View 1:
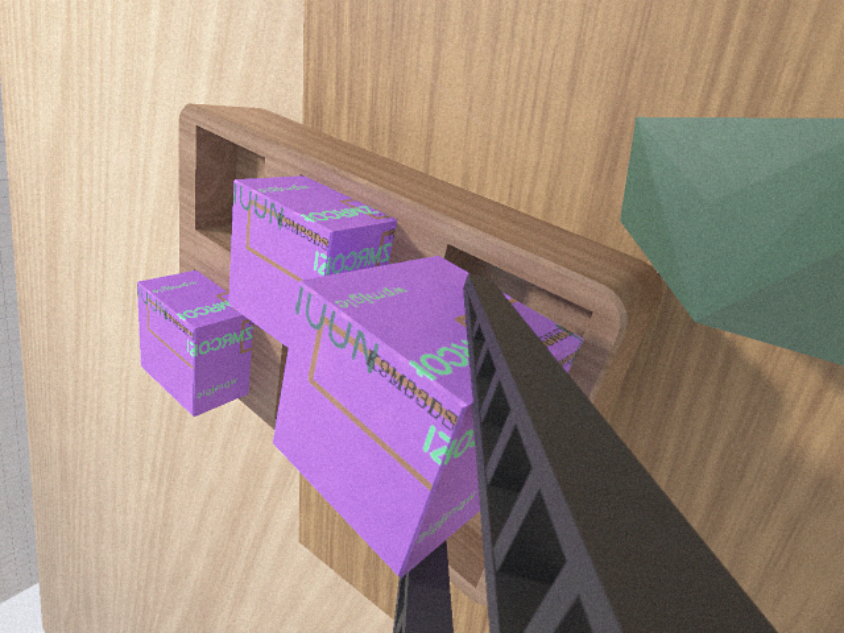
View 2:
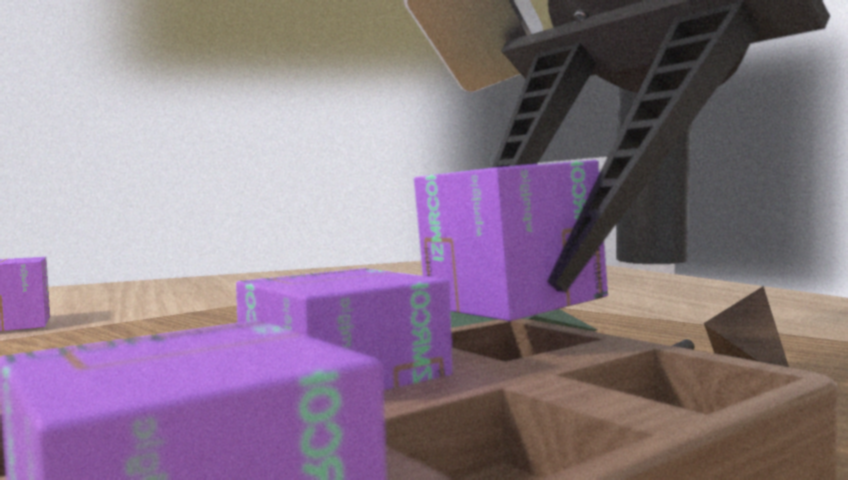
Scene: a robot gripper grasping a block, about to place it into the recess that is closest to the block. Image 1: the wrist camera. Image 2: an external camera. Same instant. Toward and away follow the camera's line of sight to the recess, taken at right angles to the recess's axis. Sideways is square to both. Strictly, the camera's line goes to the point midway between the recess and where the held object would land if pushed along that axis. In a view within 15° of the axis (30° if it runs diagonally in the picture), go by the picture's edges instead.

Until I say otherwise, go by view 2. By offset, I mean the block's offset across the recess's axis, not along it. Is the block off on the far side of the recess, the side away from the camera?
Yes
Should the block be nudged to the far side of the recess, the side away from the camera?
No
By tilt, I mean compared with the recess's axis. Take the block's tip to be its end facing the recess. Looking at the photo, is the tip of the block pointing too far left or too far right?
It's pointing too far right.
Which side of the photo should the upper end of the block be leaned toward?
The right.
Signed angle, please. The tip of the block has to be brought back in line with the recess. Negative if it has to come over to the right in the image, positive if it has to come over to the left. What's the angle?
4°
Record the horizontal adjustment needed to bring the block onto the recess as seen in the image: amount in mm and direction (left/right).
2.2 mm left
